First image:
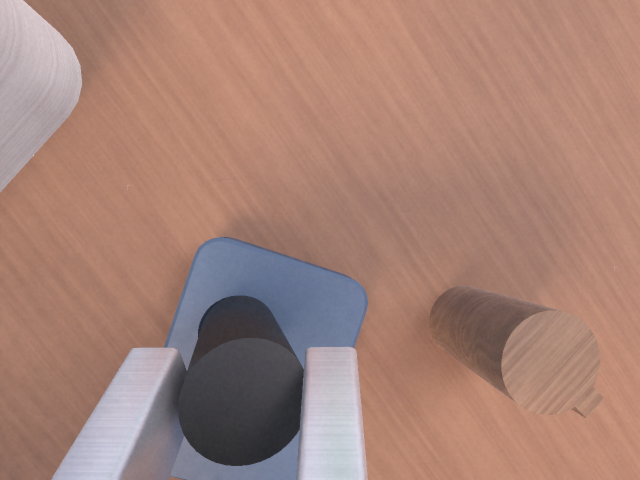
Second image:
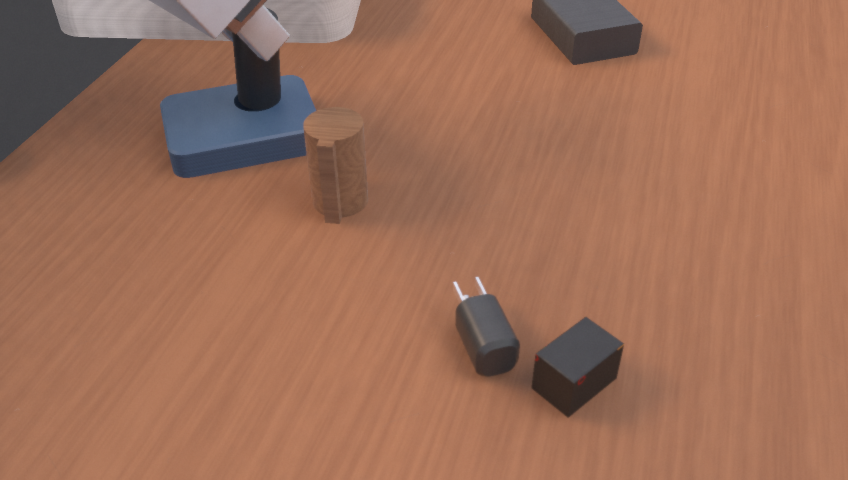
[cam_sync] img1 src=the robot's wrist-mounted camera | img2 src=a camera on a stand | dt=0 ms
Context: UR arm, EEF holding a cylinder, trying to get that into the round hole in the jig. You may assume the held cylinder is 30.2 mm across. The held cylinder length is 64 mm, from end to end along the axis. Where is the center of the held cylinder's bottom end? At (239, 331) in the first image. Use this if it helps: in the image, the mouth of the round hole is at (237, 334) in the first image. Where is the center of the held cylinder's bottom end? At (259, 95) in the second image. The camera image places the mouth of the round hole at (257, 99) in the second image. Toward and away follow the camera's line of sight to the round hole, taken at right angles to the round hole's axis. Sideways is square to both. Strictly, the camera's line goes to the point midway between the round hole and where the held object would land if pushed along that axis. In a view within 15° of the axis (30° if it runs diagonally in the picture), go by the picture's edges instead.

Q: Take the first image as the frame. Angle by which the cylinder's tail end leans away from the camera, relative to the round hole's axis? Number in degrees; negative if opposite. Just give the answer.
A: -4

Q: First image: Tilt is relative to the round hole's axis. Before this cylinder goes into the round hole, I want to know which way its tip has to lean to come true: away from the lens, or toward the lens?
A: Toward the lens

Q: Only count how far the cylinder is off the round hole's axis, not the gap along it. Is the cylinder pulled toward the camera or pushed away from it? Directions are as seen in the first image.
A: pulled
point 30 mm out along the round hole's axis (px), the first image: (225, 359)
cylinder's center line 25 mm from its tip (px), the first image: (241, 350)
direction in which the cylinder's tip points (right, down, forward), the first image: [-0.25, -0.02, 0.97]
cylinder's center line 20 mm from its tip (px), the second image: (258, 73)
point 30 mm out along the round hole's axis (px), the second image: (251, 61)
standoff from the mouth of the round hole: 2.5 mm
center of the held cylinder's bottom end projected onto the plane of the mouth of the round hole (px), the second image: (260, 98)
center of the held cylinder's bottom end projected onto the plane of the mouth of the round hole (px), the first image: (240, 330)
